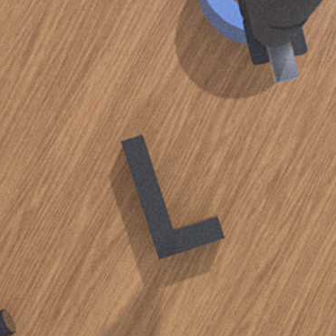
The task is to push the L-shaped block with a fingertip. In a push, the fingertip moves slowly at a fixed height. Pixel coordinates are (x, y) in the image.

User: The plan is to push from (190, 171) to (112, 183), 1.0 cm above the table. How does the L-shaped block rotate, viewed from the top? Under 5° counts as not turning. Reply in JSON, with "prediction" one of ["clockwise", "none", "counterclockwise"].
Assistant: {"prediction": "counterclockwise"}
